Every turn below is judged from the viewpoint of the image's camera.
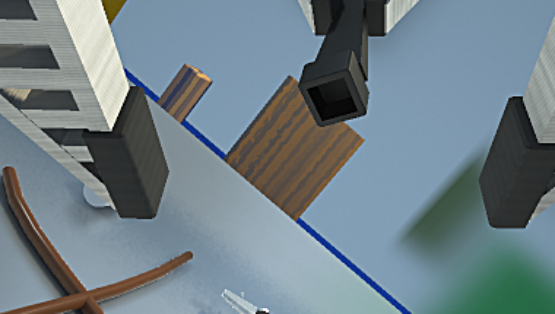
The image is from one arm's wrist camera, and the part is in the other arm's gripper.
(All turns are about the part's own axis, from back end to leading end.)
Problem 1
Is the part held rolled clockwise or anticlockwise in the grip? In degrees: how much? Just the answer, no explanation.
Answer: 18° anticlockwise
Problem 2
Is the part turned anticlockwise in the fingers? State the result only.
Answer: Yes
